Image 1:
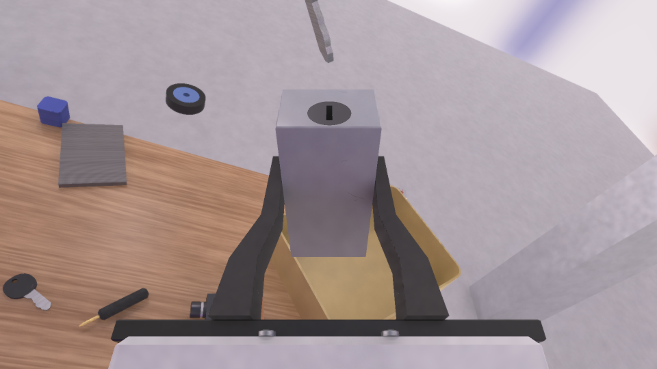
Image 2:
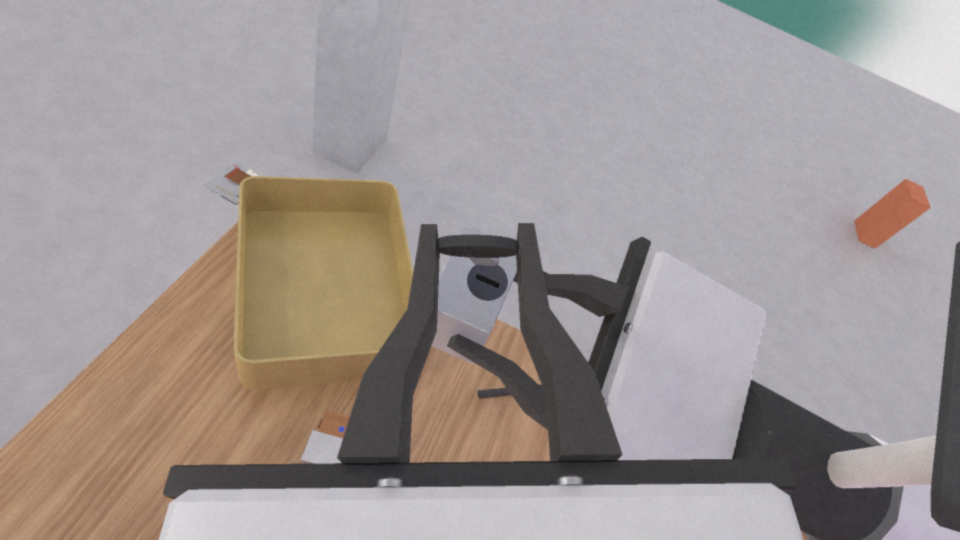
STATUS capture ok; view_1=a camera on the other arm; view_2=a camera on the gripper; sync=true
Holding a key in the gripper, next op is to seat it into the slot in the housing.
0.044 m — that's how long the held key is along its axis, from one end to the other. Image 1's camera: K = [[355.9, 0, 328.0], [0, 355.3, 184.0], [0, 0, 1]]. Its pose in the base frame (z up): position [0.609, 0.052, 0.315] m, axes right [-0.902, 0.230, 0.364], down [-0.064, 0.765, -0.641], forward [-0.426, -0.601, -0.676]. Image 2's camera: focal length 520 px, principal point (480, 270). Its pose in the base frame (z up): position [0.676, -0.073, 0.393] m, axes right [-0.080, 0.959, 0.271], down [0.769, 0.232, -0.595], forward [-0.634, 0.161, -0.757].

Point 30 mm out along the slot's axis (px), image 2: (497, 251)
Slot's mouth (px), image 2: (487, 280)
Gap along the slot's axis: 17.7 mm

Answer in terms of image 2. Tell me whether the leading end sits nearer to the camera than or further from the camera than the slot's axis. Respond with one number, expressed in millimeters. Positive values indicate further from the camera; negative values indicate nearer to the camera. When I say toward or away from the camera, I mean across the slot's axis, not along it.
0.2
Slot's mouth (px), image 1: (329, 112)

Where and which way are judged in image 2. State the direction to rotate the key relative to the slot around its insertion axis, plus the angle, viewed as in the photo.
clockwise, 21.4°

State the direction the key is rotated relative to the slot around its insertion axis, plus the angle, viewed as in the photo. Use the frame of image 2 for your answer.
counterclockwise, 21.4°
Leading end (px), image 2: (489, 262)
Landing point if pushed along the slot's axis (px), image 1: (329, 110)

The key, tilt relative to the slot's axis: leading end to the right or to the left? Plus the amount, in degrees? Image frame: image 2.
7.2° right

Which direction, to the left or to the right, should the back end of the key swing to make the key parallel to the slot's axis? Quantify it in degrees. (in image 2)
7.2° right
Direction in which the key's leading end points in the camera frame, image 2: [0.11, 0.11, 0.99]
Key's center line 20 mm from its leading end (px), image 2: (483, 254)
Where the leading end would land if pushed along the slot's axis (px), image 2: (484, 279)

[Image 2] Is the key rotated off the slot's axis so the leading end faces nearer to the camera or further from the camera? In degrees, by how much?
15.4° further

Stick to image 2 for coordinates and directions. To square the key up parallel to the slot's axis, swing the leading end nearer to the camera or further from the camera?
Nearer
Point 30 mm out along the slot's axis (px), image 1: (329, 20)
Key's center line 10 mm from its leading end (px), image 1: (320, 27)
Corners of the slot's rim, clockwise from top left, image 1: (326, 105), (332, 105), (332, 120), (326, 120)
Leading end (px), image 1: (329, 61)

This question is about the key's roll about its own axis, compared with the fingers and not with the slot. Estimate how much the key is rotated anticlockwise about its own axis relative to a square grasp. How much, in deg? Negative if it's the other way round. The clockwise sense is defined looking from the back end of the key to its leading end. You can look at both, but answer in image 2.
-2.2
